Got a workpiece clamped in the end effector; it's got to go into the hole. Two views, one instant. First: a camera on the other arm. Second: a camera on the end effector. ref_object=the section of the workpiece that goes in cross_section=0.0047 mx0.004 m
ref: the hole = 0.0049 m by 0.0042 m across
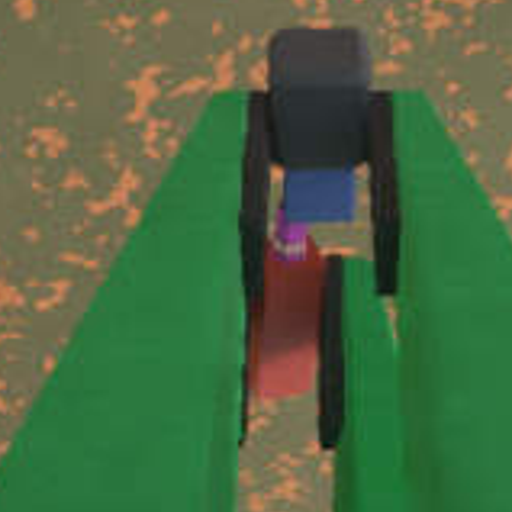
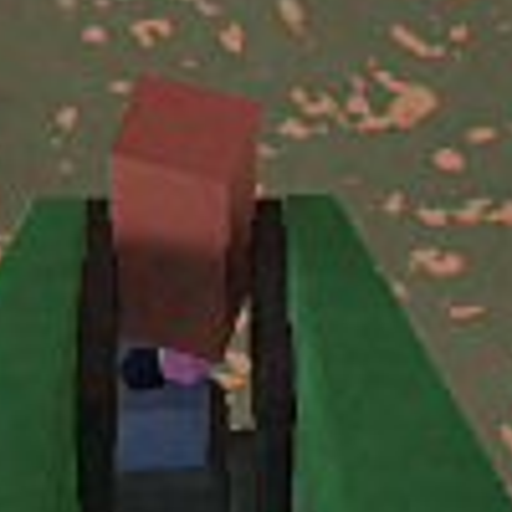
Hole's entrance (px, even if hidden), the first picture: (318, 201)
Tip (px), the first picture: (293, 204)
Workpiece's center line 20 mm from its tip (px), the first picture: (282, 316)
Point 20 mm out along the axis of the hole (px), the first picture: (319, 305)
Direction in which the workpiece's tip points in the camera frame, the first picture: [0.11, -0.80, -0.59]
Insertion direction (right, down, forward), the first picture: [0.01, -0.75, -0.67]
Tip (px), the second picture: (184, 362)
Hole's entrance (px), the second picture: (145, 368)
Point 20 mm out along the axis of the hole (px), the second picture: (114, 220)
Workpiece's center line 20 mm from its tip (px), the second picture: (184, 230)
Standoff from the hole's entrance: 0.5 mm
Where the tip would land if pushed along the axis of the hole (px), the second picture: (185, 366)
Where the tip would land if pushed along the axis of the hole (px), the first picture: (293, 201)
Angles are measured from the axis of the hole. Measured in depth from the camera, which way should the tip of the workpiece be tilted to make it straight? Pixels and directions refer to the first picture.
Toward the camera
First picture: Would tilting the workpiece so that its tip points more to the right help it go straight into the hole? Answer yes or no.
no
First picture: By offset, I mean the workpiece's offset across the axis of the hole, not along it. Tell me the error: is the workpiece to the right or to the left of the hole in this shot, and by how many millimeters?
To the left, 3.3 millimeters
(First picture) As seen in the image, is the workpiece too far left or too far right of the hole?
Too far left
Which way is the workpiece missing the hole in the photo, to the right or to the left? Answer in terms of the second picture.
It's missing it to the right.
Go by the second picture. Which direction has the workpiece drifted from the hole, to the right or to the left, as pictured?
It has drifted to the right.
